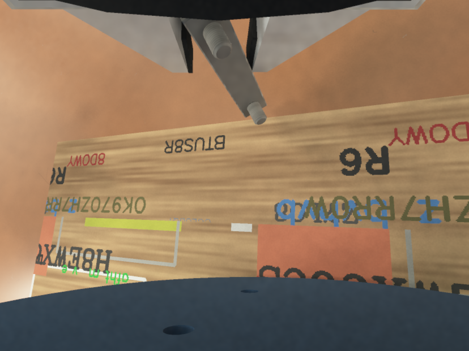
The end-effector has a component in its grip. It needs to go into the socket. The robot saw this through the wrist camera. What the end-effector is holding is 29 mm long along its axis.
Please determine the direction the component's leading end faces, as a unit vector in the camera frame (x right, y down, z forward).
[0.38, 0.86, -0.35]

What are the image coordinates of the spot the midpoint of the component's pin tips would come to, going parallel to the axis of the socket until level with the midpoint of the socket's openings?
[252, 302]

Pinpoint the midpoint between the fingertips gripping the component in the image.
[219, 60]

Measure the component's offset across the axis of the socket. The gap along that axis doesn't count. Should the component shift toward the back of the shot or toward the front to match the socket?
Toward the front

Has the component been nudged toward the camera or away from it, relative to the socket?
Away from it

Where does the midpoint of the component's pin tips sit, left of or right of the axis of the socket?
Right

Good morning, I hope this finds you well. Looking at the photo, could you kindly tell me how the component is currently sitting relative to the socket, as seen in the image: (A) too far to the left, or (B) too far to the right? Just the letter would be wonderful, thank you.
B

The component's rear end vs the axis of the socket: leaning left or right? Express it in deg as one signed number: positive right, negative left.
-22

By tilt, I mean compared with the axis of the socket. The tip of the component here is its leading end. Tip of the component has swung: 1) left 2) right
2

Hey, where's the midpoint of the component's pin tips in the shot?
[246, 94]

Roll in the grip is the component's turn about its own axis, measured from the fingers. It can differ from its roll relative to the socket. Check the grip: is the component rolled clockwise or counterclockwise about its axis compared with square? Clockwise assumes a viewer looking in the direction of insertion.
Clockwise

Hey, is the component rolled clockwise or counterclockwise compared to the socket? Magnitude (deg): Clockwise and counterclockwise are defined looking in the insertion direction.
Counterclockwise, 4 deg

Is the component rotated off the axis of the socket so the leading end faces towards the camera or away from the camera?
Towards

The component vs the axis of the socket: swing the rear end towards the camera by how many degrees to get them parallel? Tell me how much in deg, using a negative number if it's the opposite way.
+8

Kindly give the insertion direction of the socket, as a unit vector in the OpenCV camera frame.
[0.01, 0.97, -0.22]

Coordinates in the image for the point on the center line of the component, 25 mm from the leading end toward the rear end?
[215, 37]

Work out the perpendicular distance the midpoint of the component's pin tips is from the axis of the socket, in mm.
7.6 mm
